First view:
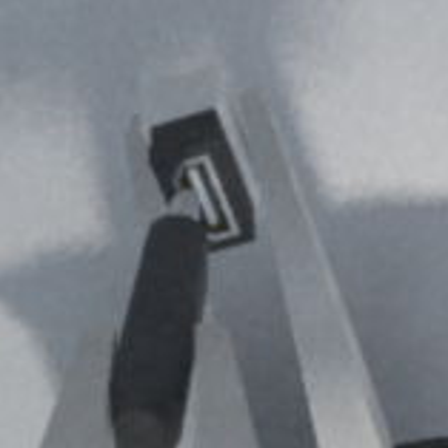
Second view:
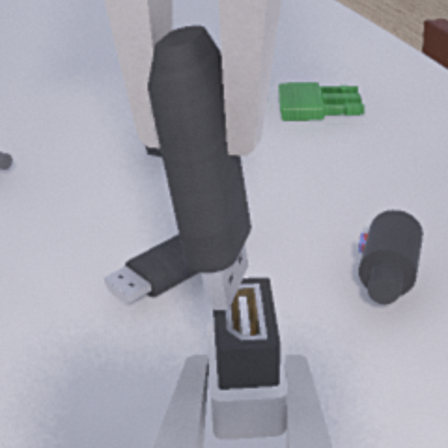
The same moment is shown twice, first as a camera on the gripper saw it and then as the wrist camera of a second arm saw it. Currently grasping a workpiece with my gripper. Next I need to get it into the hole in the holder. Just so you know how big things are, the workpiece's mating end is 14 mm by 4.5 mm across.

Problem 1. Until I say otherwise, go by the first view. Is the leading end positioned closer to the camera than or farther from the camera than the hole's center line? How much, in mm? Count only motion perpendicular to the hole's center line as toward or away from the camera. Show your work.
The first view: leading end at (185, 225), hole at (203, 200)
The second view: leading end at (227, 287), hole at (244, 311)
Let g be the gap along the axis, d the offset away from the first view's camera, and s the offset to the right in the first view
s ≈ -2.9 mm
In the first view it looks 3.8 mm out along the axis: 0.57 g + 0.82 d + 0.01 s = 3.8
In the second view it looks 4.4 mm out along the axis: 0.78 g - 0.61 d - 0.16 s = 4.4
Solving: g = 5.6 mm, d = 0.8 mm
=> 0.8 mm farther
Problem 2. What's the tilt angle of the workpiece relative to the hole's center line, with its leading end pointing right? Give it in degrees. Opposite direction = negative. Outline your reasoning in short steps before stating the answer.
Leading end at (185, 225)
30 mm back along its center line: (158, 349)
If it were straight, that would be at (187, 350)
The difference has a component of 28.2 px left
At about 7.21 px/mm, that's 28.2 / 7.21 = 3.9 mm
Its rear end leans asin(3.9 / 30) = 7° that way, so its leading end points right
=> 7
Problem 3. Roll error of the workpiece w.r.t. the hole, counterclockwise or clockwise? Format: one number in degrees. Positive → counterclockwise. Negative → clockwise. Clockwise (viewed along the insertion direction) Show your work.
Across its leading end, its midline runs from (171, 224) to (199, 226)
Matched to the hole, that would run from (172, 228) to (199, 222)
So it's rolled about 20° clockwise
=> -20
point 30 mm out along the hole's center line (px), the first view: (207, 319)
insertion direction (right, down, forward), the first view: [0.00, -0.64, 0.77]
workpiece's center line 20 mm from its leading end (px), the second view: (209, 192)
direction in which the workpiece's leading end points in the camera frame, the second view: [0.12, 0.76, 0.64]
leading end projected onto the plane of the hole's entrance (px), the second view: (228, 311)
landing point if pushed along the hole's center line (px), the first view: (185, 205)
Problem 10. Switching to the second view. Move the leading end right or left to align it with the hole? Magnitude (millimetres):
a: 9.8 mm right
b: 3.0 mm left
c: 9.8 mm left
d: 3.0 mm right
d
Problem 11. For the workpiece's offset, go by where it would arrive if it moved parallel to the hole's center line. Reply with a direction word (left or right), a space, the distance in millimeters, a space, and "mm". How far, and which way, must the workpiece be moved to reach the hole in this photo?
right 3.0 mm
